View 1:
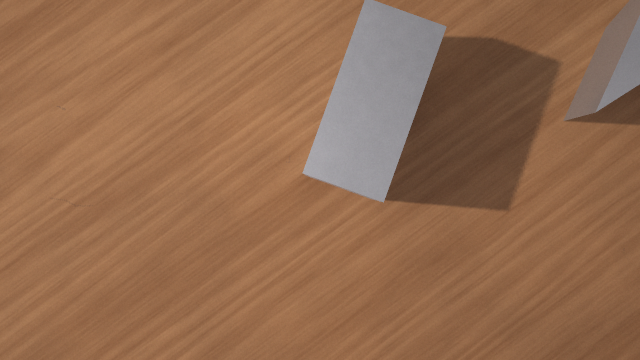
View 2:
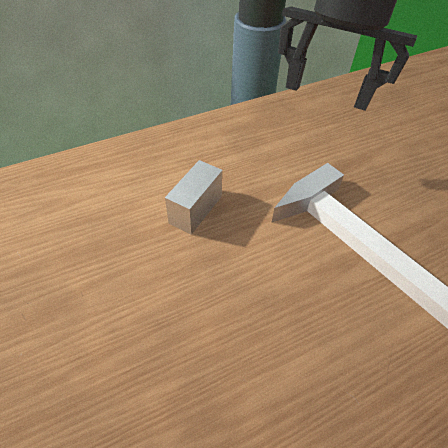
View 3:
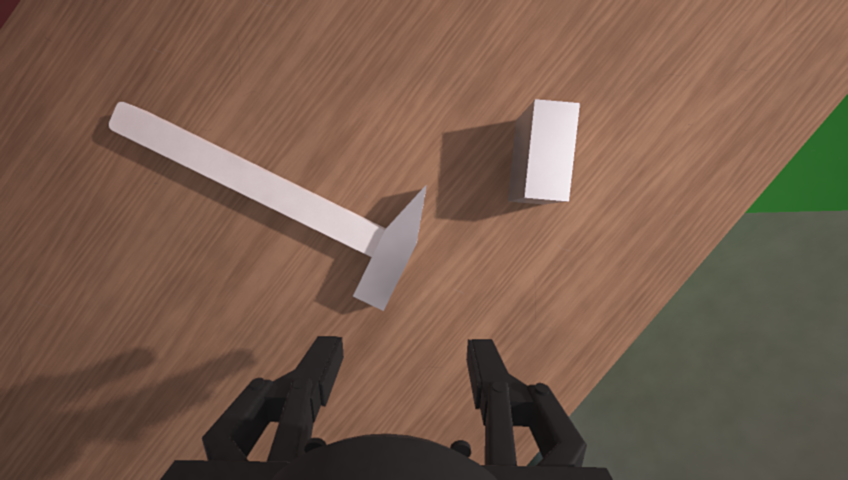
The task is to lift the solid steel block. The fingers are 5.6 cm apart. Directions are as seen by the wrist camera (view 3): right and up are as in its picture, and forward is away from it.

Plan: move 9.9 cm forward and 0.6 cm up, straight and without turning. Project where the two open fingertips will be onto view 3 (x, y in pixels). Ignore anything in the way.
[376, 295] and [449, 296]

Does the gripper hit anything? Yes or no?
Yes

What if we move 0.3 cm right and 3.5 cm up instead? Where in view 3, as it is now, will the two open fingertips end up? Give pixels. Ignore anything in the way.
[350, 270] and [474, 272]

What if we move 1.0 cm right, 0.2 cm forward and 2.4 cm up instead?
[365, 293] and [487, 295]

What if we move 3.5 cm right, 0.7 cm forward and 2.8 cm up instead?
[420, 283] and [538, 285]

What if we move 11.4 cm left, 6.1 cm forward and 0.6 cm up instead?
[192, 304] and [278, 306]

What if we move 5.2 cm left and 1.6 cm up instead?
[229, 312] and [352, 314]

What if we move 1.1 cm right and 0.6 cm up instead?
[367, 333] and [491, 336]

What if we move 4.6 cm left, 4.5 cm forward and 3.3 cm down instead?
[284, 376] and [378, 378]

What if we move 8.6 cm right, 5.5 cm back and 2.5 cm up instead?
[600, 323] and [800, 326]
